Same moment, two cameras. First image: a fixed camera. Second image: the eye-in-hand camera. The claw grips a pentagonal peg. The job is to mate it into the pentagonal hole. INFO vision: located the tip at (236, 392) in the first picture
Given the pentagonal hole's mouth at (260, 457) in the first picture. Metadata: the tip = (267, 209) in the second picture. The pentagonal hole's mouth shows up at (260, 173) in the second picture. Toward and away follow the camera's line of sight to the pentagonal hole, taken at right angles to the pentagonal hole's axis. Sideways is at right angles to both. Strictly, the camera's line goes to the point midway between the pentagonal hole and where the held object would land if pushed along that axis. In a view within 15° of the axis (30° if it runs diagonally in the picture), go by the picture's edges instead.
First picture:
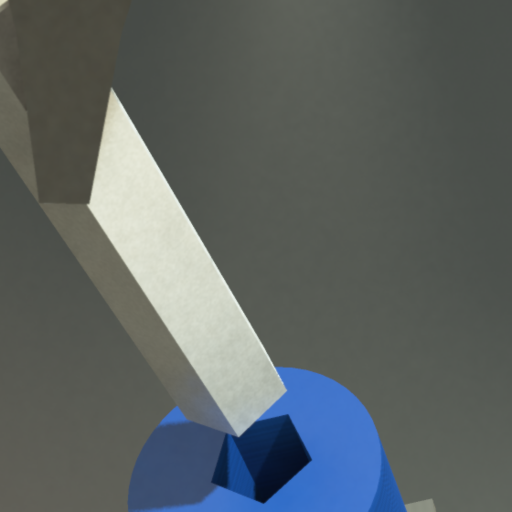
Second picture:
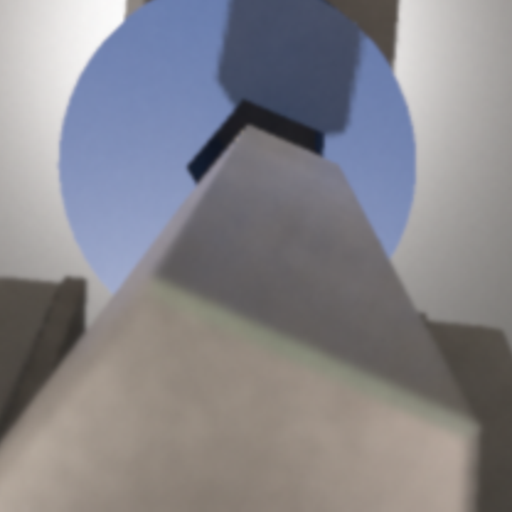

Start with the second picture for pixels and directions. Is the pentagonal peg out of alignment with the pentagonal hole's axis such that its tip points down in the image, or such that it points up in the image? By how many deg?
Down, 5°
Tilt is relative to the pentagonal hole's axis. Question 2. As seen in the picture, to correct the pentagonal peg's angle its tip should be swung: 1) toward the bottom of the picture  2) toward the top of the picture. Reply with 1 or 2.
2
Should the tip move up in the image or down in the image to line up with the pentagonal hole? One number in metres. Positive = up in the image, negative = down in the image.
+0.0010
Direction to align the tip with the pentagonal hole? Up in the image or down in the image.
Up
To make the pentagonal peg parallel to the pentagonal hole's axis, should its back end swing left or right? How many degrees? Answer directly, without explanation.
0°
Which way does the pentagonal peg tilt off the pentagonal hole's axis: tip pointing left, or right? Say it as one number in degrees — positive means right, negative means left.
0
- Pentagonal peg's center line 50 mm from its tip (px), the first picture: (144, 245)
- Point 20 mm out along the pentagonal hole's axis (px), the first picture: (235, 405)
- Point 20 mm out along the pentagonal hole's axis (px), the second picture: (256, 198)
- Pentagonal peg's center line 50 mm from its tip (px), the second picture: (258, 275)
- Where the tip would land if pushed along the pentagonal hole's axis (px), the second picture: (270, 180)
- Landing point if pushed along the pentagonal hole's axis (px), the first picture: (263, 450)
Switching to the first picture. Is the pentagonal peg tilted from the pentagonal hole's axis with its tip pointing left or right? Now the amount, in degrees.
Right, 4°
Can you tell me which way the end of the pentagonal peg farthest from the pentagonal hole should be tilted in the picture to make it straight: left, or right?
Right
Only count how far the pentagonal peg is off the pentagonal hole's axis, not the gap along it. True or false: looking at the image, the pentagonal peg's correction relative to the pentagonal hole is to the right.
False
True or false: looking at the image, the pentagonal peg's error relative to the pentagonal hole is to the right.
True
